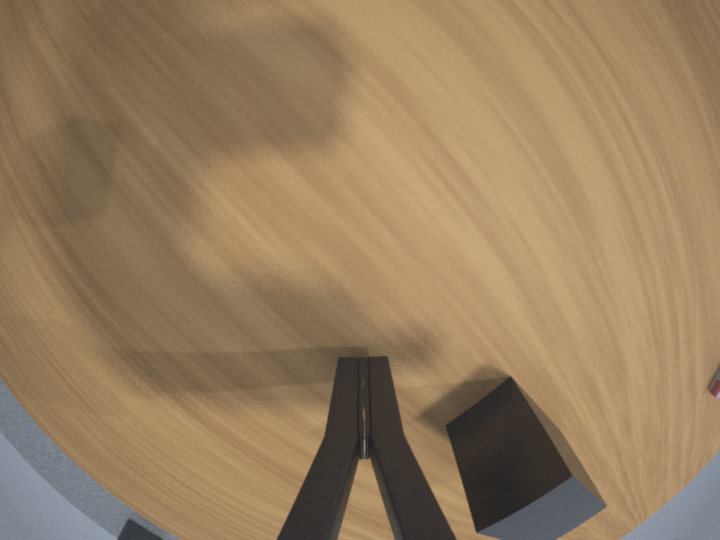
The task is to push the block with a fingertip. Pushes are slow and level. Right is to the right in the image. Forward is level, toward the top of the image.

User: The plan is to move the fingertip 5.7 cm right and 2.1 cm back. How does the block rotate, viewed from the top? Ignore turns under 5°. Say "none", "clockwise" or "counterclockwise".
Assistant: clockwise

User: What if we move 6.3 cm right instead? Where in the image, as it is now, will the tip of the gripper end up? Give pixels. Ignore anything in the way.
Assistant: [534, 360]
